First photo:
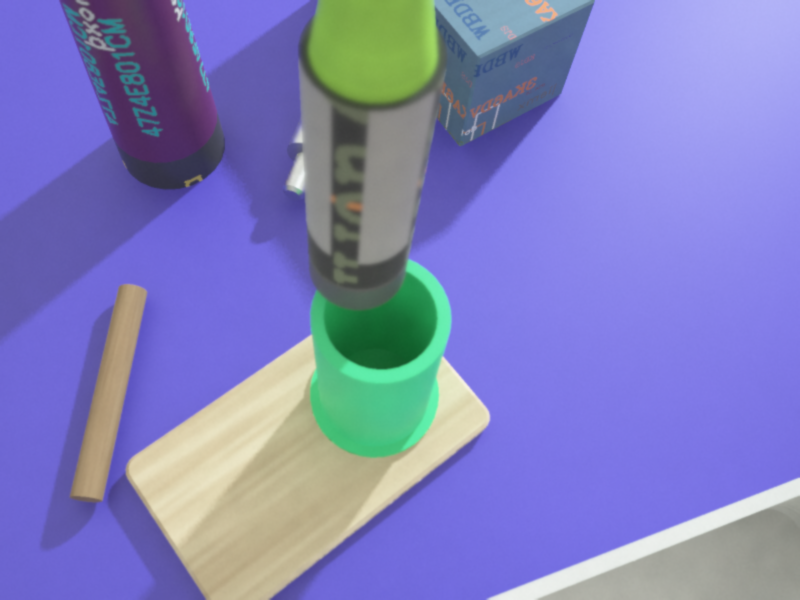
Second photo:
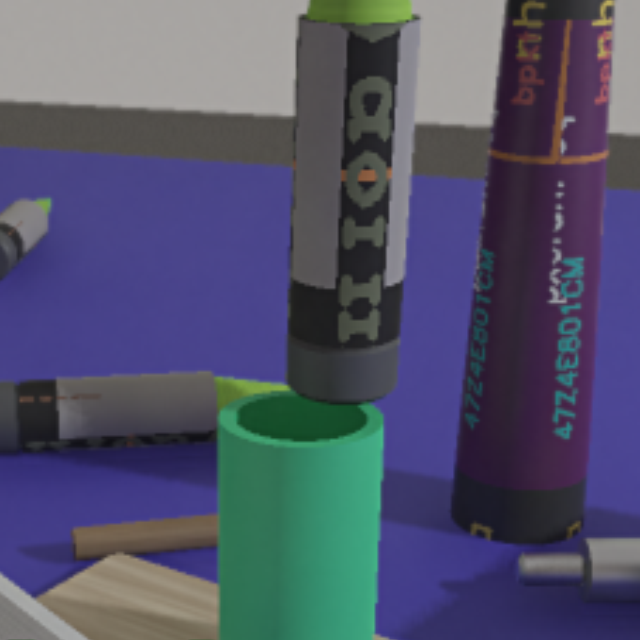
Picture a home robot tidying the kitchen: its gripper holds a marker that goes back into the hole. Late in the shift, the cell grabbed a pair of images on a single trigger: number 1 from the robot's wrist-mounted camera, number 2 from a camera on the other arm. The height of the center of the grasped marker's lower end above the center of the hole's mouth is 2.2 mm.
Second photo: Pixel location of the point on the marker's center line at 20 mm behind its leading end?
(347, 249)
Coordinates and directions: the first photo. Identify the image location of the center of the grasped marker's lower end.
(357, 268)
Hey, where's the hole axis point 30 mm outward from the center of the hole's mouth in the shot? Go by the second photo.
(305, 201)
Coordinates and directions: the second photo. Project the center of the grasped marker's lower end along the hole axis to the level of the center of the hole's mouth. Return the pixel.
(340, 402)
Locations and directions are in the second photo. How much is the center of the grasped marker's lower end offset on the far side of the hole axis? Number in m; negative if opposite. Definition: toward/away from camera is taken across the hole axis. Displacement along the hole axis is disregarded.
0.0064
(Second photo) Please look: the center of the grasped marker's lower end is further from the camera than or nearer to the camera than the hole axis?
further
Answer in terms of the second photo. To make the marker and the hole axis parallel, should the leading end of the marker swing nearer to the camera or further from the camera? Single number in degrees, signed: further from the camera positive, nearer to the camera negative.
-1
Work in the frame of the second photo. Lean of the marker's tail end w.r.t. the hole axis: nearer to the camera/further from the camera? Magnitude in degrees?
1° nearer
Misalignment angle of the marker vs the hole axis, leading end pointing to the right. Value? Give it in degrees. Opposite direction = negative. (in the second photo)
-1
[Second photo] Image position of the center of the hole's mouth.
(300, 417)
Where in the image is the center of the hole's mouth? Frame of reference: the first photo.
(380, 316)
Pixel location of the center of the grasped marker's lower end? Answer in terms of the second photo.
(340, 387)
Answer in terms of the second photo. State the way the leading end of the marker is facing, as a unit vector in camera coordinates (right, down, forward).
[0.01, 0.92, 0.39]
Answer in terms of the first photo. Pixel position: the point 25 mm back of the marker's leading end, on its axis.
(363, 183)
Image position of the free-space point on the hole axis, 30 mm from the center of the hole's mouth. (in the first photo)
(388, 222)
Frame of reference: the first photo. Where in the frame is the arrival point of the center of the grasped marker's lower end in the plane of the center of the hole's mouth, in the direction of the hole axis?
(357, 274)
